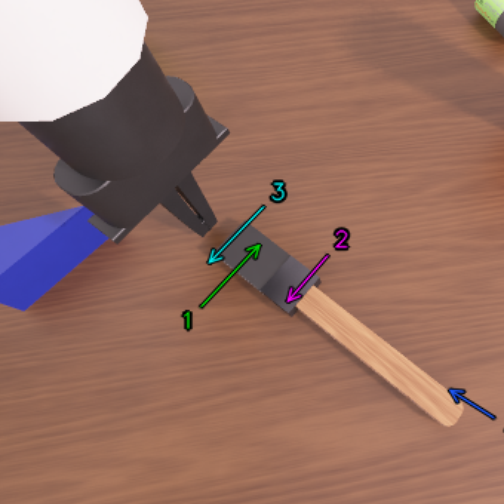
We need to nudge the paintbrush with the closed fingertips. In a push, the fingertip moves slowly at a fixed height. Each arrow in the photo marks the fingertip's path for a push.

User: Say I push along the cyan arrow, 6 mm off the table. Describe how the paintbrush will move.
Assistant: It slides, and turns counterclockwise by about 20° (seen from above).
